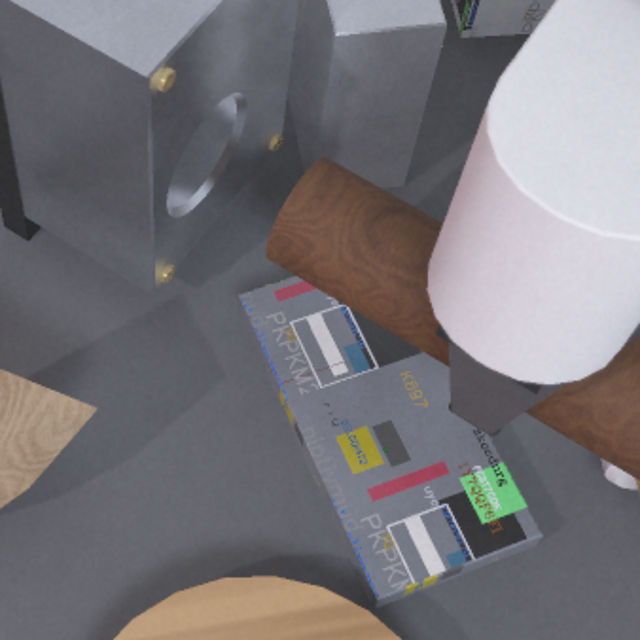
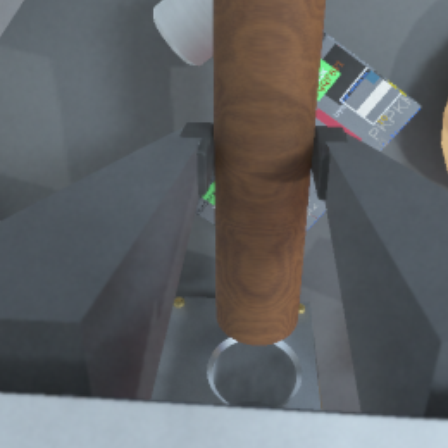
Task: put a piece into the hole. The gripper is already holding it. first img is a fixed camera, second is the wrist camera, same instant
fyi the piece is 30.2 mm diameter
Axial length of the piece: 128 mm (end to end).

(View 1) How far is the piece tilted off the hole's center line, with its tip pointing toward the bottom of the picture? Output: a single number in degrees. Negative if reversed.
0

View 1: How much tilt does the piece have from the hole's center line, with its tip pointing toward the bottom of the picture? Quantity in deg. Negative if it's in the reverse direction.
0
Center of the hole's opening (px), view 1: [207, 156]
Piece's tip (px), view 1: [298, 208]
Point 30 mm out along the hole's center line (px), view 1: [303, 211]
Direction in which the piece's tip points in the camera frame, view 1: [-0.82, -0.50, 0.28]
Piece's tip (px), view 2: [256, 313]
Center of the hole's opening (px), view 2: [254, 368]
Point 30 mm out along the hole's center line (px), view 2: [256, 309]
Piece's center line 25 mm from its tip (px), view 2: [259, 257]
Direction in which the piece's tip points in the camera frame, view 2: [-0.02, 0.91, 0.40]
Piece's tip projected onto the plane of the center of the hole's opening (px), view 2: [255, 368]
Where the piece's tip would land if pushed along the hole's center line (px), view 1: [207, 156]

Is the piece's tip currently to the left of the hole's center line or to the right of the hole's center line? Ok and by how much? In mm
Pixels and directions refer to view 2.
0.2 mm right
